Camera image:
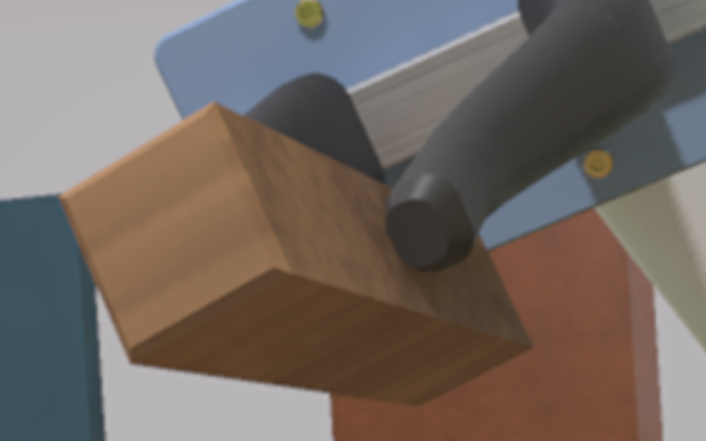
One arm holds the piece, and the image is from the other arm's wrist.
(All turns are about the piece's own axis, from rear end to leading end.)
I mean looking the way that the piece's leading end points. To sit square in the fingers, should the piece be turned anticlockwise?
Yes
